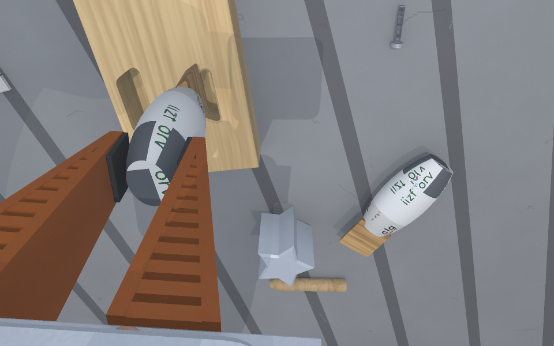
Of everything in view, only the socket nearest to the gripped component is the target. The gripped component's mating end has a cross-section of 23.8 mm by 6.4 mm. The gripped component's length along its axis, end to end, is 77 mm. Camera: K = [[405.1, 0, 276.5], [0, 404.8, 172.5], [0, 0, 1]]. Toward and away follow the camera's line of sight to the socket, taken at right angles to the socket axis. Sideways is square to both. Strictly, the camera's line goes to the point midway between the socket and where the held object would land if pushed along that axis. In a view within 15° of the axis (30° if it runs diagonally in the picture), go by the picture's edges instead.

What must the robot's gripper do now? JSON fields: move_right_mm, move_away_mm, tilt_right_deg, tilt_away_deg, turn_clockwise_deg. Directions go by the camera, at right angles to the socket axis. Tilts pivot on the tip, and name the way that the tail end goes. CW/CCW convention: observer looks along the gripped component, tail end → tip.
{"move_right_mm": 5.6, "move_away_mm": 4.6, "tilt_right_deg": 0, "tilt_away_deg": 0, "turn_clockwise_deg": 0}
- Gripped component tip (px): (196, 88)
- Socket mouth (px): (205, 97)
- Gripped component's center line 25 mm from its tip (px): (184, 111)
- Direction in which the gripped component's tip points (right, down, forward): [0.03, -0.56, 0.83]
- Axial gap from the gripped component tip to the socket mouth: 4.6 mm
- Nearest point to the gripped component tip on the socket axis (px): (203, 101)
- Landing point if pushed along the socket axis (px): (198, 84)
